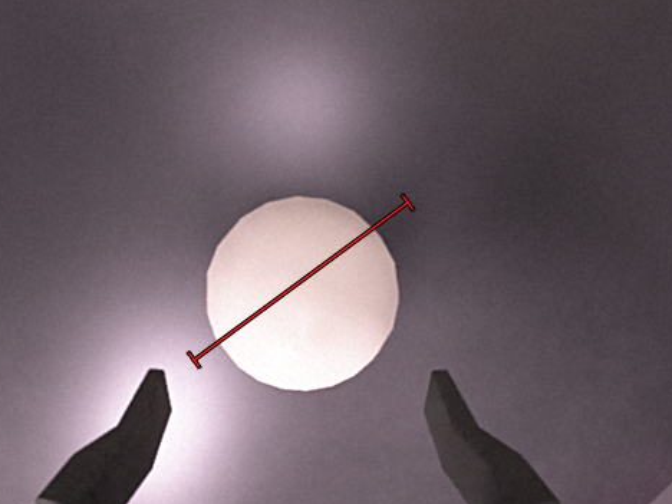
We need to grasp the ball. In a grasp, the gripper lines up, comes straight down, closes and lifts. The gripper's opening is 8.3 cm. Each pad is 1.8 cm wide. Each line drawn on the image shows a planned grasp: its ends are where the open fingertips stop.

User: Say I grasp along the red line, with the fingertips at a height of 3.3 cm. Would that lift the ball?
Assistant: Yes
